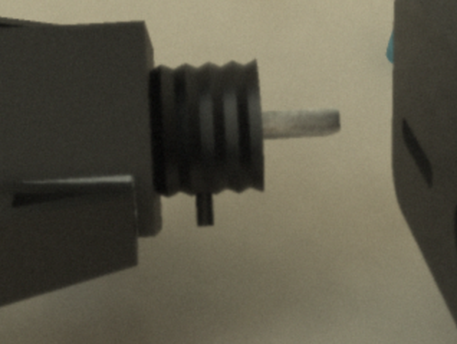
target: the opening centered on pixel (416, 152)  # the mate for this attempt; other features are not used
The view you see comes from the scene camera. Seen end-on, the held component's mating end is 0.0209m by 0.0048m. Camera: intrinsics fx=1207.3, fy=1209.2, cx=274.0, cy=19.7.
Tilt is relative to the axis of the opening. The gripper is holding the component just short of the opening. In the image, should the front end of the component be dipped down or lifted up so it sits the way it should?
up
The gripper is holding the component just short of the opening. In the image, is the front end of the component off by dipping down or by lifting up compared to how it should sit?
down
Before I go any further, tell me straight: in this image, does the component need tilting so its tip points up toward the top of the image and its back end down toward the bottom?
Yes
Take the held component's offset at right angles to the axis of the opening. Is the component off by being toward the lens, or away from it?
Away from the lens, 21.7 mm.
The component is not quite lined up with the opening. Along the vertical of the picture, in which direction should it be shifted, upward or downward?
Downward
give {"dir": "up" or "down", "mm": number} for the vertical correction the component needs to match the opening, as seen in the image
{"dir": "down", "mm": 7.1}
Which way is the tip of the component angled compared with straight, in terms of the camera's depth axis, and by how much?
Toward the camera, 3.4°
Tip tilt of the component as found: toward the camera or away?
As found, the tip is tilted 3.4° toward the camera.
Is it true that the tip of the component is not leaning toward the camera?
No
